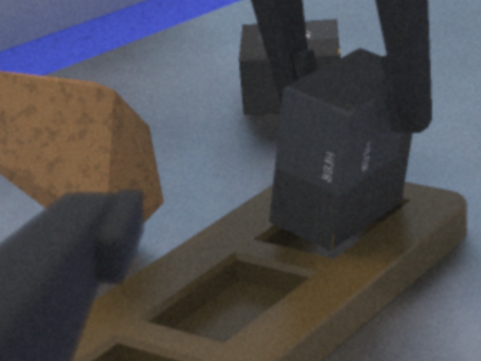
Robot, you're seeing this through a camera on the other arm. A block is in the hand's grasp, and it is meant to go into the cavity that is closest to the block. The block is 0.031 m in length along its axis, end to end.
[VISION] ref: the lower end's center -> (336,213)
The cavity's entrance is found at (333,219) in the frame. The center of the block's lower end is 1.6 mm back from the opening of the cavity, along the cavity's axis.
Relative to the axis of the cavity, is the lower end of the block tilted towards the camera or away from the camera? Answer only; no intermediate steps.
away
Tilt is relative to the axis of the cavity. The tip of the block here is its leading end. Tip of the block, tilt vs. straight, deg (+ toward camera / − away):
-6.8°
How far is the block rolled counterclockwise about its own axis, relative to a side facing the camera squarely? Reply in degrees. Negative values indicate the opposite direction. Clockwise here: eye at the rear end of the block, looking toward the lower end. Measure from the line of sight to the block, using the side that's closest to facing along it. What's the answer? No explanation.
-30.4
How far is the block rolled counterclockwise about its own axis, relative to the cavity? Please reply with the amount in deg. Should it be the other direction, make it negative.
-2.2
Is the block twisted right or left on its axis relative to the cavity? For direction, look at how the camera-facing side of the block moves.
left
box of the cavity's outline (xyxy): [260, 186, 404, 255]
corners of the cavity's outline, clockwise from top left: (260,238), (334,186), (404,200), (332,255)
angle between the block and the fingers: 18.7°
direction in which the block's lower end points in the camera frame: [-0.11, 0.85, 0.51]
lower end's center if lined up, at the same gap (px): (333,212)
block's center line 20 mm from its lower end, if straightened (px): (331,121)
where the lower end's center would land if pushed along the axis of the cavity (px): (336,220)
